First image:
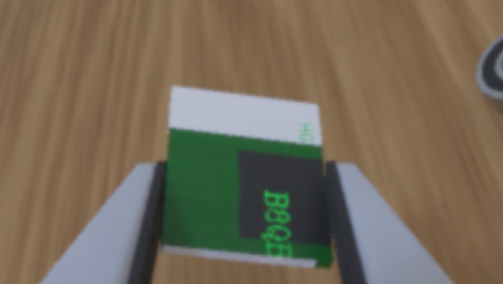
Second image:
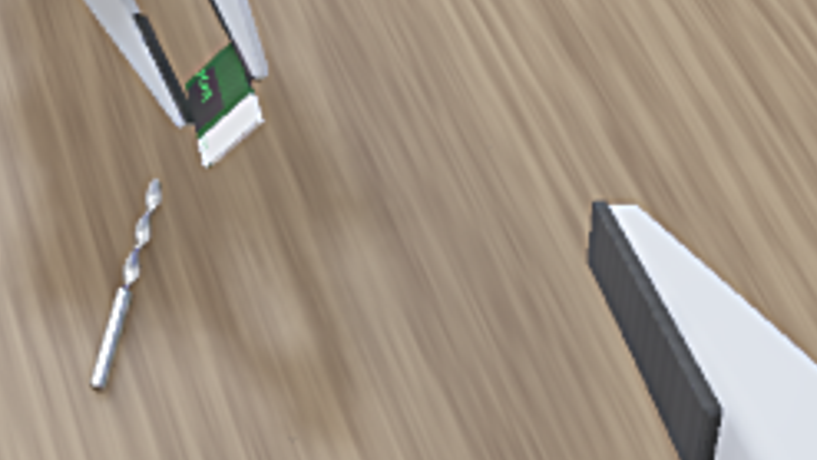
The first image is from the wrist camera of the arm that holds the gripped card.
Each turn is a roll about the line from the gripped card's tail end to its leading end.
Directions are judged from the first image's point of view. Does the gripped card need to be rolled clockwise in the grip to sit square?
no
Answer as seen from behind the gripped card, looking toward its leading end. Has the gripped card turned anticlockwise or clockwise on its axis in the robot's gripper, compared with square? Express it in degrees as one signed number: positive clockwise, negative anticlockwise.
10
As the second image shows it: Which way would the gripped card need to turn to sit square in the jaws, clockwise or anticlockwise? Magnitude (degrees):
clockwise, 10 degrees
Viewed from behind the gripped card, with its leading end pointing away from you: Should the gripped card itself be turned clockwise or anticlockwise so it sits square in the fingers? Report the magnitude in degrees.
anticlockwise, 10 degrees
